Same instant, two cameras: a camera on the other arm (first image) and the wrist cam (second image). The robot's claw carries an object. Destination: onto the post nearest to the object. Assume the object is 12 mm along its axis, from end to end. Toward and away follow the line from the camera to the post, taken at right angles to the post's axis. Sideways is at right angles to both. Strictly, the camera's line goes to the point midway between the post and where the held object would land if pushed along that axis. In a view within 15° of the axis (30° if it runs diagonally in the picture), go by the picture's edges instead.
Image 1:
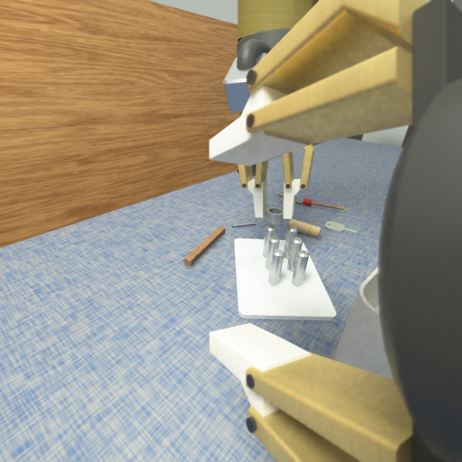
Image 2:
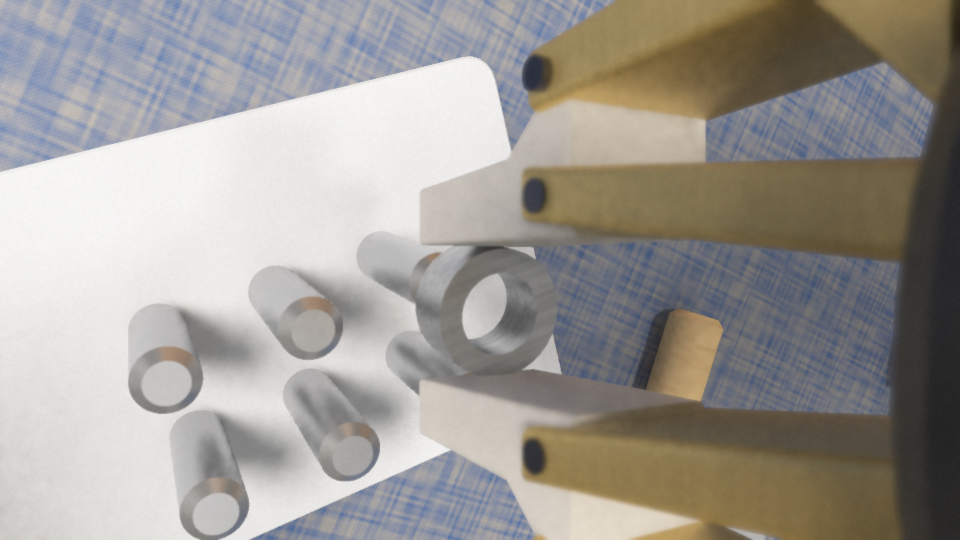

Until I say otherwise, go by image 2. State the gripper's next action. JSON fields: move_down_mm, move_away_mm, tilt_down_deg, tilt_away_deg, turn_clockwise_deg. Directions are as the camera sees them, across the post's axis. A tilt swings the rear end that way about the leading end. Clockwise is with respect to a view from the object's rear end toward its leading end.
{"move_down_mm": -0.5, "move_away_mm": -3.3, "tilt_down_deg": 1, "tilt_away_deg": 0, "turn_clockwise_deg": 0}
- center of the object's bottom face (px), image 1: (274, 220)
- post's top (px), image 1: (271, 226)
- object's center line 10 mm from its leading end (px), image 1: (275, 212)
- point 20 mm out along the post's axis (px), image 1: (273, 211)
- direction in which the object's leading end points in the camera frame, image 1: [-0.06, 0.87, 0.48]
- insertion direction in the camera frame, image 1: [-0.06, 0.87, 0.49]
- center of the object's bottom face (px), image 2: (472, 301)
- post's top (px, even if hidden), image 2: (442, 284)
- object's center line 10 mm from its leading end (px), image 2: (496, 312)
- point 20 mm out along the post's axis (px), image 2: (486, 305)
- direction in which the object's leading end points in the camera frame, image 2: [-0.42, -0.15, 0.90]
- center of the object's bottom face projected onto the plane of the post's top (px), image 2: (455, 293)
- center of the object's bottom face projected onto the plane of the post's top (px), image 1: (273, 226)
